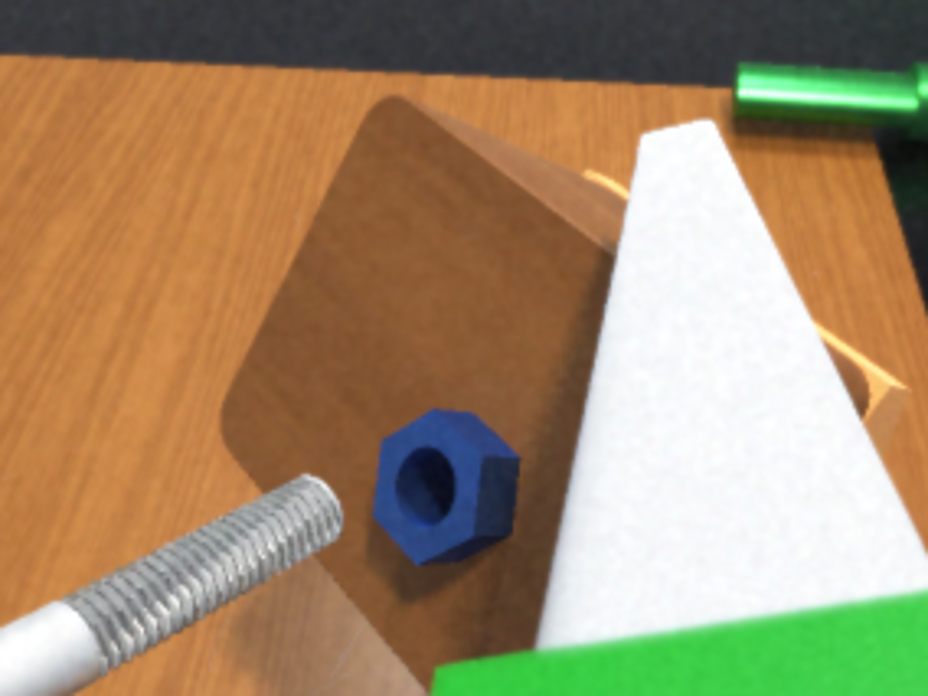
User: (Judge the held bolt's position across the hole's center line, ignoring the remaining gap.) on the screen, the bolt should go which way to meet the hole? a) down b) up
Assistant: b

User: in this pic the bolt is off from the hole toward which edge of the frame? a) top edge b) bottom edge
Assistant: b

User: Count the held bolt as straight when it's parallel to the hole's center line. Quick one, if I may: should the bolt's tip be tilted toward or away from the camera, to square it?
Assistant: Away

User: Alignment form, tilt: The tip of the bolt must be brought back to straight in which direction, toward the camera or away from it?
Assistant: The tip must be brought back 3.6° away from the camera.

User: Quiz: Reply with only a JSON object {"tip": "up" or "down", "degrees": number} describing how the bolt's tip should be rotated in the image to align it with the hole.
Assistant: {"tip": "down", "degrees": 23.9}

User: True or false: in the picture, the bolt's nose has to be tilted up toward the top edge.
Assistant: False

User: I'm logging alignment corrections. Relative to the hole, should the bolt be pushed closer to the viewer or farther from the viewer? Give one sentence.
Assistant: It should be pushed closer to the viewer.

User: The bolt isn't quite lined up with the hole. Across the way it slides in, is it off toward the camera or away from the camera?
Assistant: away
